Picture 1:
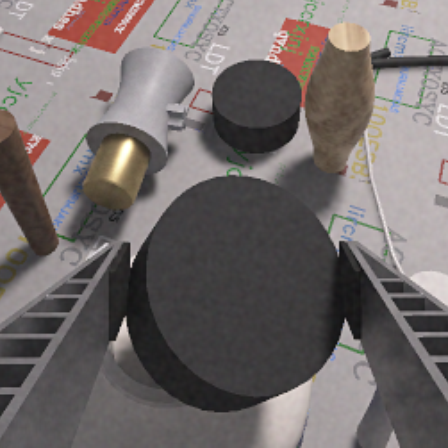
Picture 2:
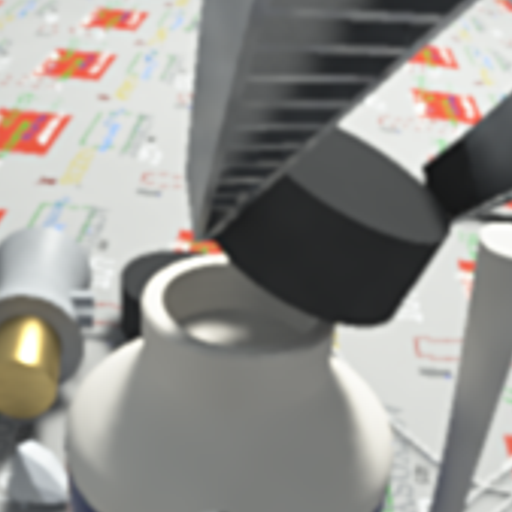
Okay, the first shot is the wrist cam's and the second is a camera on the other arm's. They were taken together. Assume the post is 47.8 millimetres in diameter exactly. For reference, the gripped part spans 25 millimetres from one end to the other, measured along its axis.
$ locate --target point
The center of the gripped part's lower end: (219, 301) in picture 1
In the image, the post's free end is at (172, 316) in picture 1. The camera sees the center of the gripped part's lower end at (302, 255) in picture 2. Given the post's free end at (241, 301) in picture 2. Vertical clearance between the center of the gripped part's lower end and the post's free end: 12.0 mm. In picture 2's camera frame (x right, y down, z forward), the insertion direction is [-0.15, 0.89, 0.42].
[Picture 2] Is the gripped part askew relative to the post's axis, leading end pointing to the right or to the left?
left

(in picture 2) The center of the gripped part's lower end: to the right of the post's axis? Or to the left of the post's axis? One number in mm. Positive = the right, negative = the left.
+13.6

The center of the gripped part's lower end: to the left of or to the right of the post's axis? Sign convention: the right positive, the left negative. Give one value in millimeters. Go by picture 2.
+13.6

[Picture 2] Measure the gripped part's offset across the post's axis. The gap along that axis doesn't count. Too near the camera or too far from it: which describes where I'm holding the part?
Too far from it.

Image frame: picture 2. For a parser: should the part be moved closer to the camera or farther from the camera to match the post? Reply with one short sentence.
It should be moved closer to the camera.

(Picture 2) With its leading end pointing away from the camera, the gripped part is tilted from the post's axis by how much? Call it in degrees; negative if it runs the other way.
-1
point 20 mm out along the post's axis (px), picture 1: (166, 286)
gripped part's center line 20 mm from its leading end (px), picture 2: (343, 188)
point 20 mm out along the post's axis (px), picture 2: (247, 227)
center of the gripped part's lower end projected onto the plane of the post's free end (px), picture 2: (297, 297)
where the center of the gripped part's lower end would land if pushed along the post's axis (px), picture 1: (220, 319)

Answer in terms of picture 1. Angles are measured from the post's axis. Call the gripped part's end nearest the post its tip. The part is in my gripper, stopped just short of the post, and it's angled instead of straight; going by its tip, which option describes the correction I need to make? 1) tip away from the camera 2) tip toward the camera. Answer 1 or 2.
2

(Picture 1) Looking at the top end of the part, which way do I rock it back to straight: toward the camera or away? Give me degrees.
Away from the camera, 11°
